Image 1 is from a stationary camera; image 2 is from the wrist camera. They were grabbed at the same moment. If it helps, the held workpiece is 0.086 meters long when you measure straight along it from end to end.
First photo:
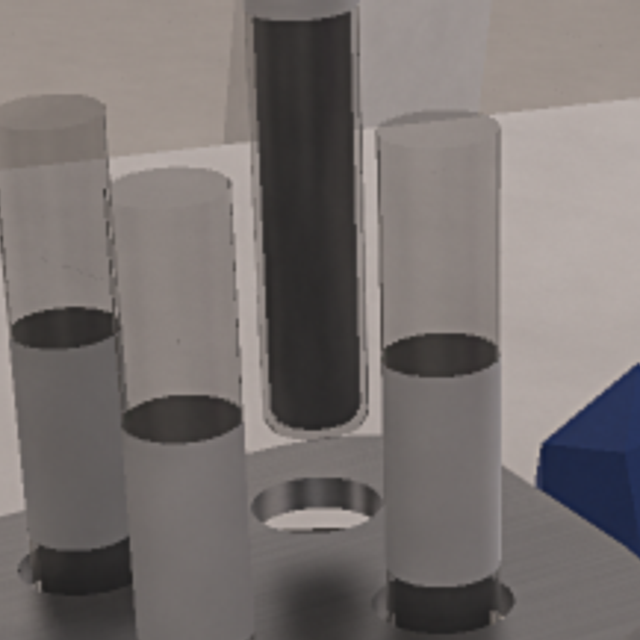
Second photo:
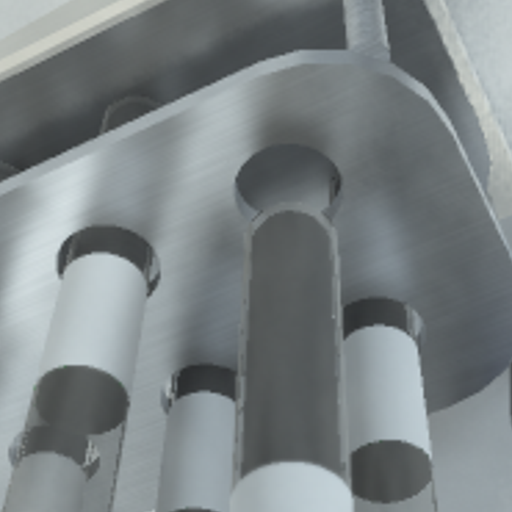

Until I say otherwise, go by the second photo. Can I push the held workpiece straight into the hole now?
Yes. It's lined up and straight, so slide it straight in.
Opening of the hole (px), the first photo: (316, 504)
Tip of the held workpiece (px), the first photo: (315, 421)
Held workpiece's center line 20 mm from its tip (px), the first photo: (309, 234)
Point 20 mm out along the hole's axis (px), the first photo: (309, 325)
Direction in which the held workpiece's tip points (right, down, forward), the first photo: [0.07, 0.85, 0.53]
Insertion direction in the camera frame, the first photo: [0.07, 0.84, 0.53]
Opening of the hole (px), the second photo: (288, 191)
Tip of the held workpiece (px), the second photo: (291, 236)
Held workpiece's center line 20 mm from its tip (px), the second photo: (291, 343)
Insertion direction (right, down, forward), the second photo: [0.00, -0.63, 0.78]
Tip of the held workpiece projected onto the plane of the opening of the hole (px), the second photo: (291, 193)
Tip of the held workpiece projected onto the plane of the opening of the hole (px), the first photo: (319, 505)
